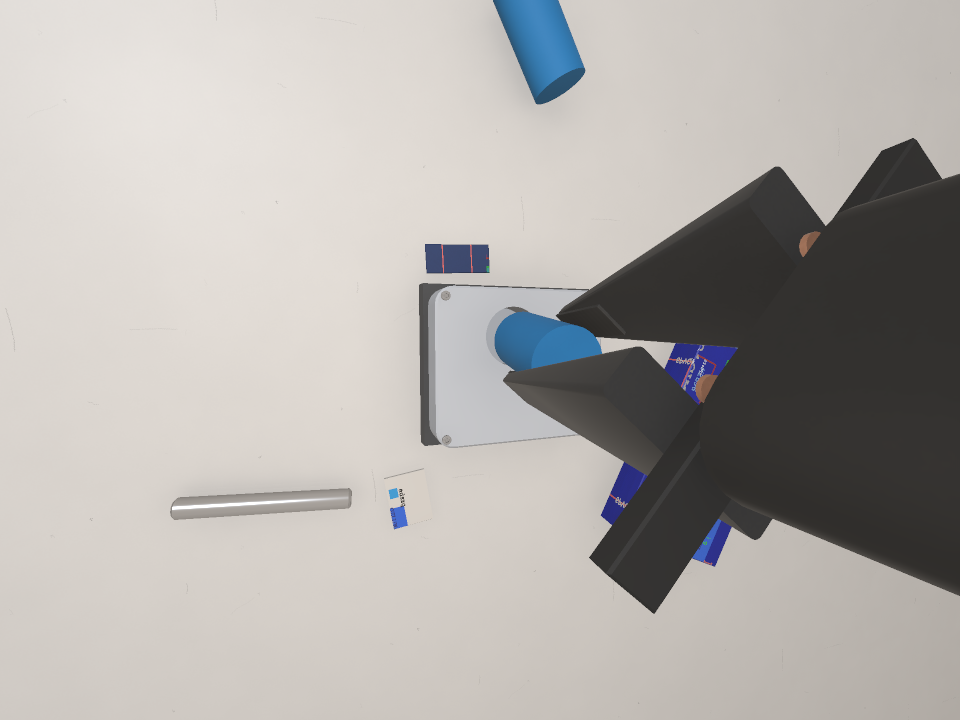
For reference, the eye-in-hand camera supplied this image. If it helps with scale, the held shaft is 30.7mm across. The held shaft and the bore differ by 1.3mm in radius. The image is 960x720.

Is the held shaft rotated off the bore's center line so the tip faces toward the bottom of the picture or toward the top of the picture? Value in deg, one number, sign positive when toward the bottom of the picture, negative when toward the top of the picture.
-7.9
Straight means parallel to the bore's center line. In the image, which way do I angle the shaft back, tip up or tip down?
Tip down
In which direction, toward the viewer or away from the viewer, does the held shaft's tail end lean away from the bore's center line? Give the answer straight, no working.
Toward
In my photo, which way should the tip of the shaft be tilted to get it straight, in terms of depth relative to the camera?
Toward the camera
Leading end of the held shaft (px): [521, 340]
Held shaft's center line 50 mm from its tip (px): [560, 359]
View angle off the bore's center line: 23.8°
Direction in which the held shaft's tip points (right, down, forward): [-0.22, -0.21, 0.95]
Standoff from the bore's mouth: 11 mm
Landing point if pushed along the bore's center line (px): [513, 339]
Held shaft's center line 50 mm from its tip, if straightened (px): [572, 343]
